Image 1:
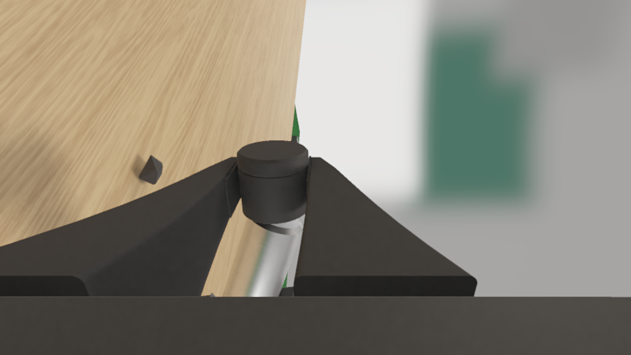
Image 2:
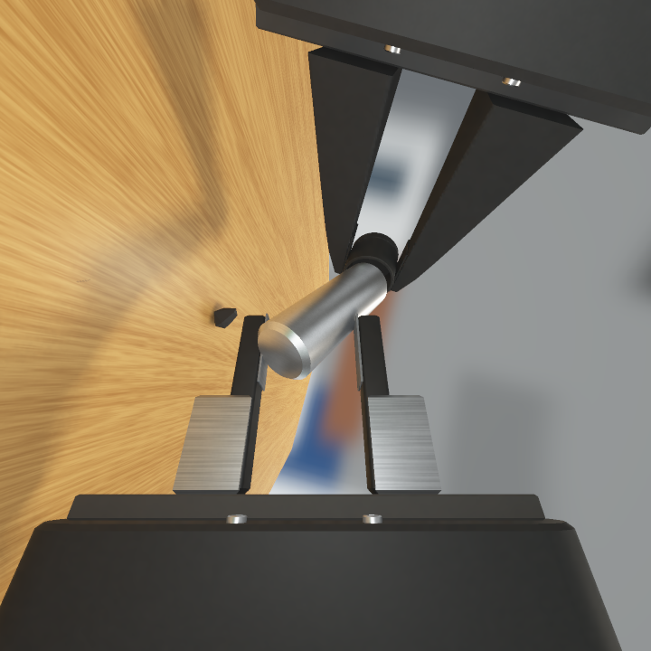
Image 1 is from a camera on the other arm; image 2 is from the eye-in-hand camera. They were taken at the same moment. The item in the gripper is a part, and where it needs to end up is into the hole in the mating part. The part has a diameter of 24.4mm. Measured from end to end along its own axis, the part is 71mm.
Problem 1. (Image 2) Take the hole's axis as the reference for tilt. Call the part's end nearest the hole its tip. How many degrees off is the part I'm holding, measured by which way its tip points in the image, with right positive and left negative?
19°
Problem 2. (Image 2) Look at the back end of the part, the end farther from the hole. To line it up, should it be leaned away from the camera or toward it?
Away
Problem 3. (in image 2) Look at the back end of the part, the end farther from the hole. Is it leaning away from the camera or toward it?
Toward it
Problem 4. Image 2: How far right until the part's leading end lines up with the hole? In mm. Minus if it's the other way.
-0.5
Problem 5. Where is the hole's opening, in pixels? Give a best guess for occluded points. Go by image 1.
[276, 207]
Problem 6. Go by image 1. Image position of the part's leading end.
[277, 216]
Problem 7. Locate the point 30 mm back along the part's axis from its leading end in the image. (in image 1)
[257, 275]
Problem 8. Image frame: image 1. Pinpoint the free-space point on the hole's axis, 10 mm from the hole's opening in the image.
[277, 227]
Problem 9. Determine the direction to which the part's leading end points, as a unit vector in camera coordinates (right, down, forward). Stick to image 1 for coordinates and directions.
[0.34, -0.92, -0.21]
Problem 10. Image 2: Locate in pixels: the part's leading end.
[366, 284]
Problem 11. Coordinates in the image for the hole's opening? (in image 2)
[367, 278]
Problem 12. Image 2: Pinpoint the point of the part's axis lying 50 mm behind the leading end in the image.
[313, 327]
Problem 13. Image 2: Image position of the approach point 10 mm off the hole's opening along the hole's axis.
[364, 290]
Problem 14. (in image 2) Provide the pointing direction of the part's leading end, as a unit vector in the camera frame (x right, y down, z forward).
[0.54, -0.46, 0.70]
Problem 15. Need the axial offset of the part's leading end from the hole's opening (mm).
4.4 mm
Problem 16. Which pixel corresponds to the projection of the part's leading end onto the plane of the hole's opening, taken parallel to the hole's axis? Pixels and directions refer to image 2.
[368, 279]
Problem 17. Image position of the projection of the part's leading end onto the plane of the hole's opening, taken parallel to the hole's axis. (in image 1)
[277, 207]
